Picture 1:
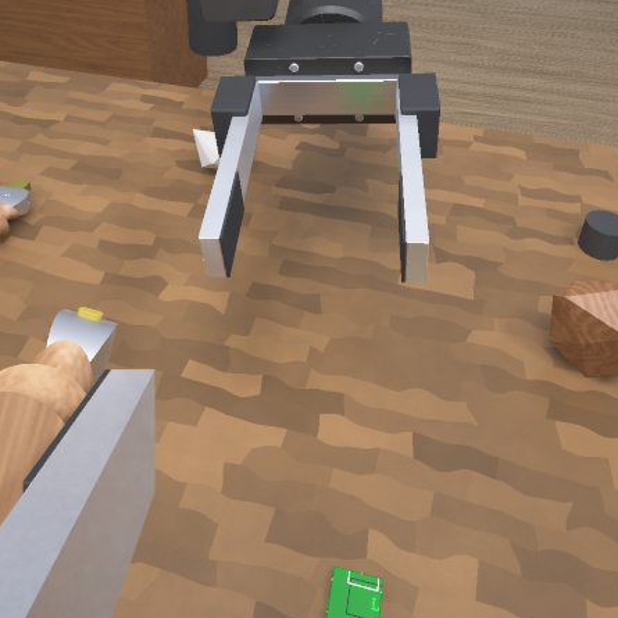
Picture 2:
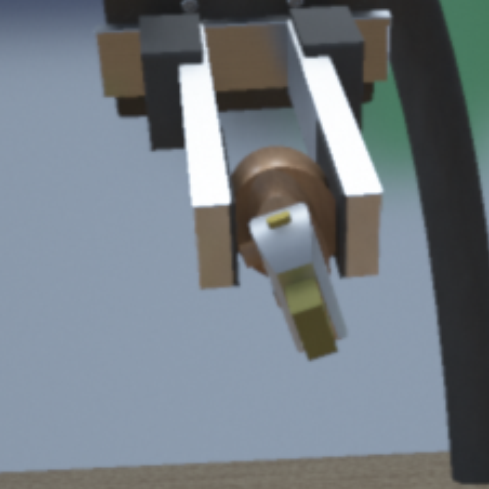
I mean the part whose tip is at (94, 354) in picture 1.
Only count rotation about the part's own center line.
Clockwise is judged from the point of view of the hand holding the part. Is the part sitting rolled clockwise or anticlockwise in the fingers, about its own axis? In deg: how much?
16° clockwise
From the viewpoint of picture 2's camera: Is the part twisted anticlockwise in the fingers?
Yes
